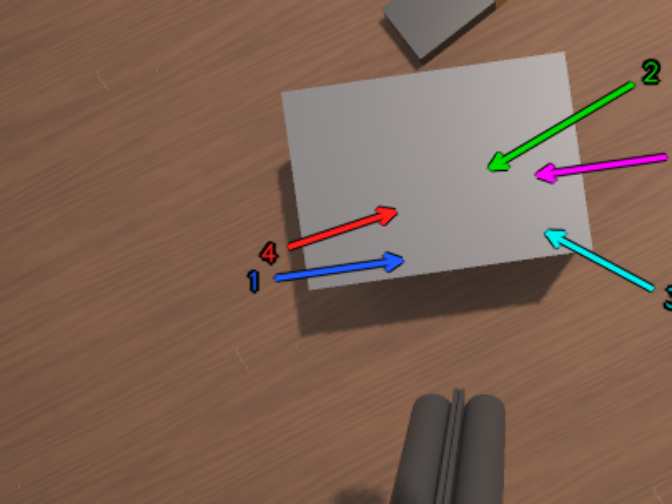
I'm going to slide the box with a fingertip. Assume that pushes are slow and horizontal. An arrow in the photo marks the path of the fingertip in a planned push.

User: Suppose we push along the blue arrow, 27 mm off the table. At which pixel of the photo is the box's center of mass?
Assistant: (447, 181)

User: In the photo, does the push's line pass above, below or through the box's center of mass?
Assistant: Below it

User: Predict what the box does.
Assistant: It slides, and turns counterclockwise by about 15° (seen from above).
